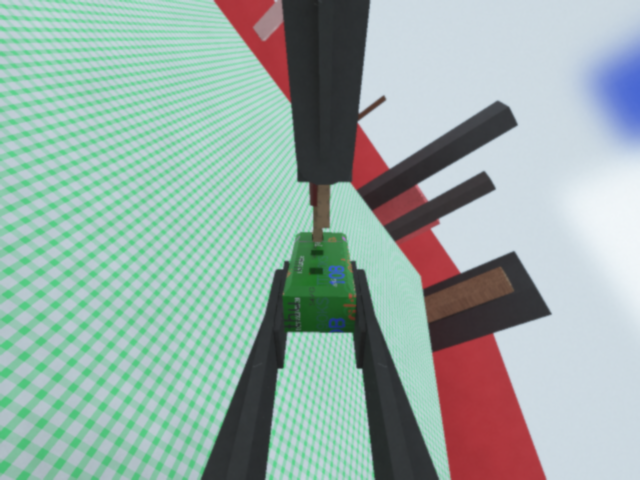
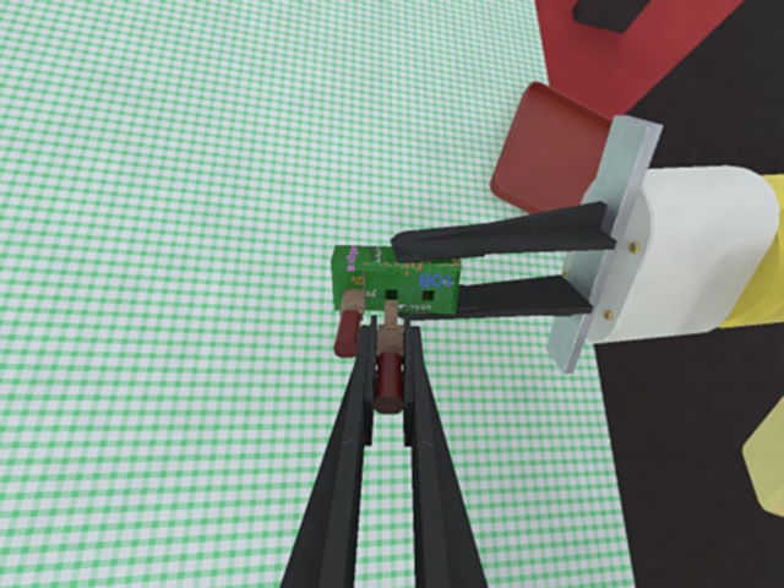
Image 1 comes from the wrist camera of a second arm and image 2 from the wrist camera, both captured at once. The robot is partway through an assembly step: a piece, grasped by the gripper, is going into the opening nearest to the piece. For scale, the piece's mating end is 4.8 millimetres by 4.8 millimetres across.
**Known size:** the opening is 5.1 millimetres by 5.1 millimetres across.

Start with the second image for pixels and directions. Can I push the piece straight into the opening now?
Not yet. Move the piece 2.6 mm away from the camera. Then push it straight in.

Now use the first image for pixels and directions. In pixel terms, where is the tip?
(323, 226)

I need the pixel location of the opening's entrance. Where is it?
(317, 252)

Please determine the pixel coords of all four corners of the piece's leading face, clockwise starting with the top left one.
(317, 224), (329, 224), (329, 228), (317, 228)

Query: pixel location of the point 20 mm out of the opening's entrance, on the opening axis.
(316, 205)

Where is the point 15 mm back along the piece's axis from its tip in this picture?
(323, 189)

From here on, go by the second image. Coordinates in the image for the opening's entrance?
(391, 294)

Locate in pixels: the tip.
(391, 305)

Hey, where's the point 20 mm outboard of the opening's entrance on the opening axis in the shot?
(390, 324)

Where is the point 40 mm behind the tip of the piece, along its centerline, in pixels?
(389, 382)

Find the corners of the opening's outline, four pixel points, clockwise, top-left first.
(385, 289), (397, 289), (397, 300), (385, 299)

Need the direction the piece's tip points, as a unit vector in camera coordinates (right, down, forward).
[0.01, -0.55, 0.83]

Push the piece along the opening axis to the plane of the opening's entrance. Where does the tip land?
(391, 289)

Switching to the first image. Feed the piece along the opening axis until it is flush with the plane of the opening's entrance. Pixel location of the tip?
(323, 252)

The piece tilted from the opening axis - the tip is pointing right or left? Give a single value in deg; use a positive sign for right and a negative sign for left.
0
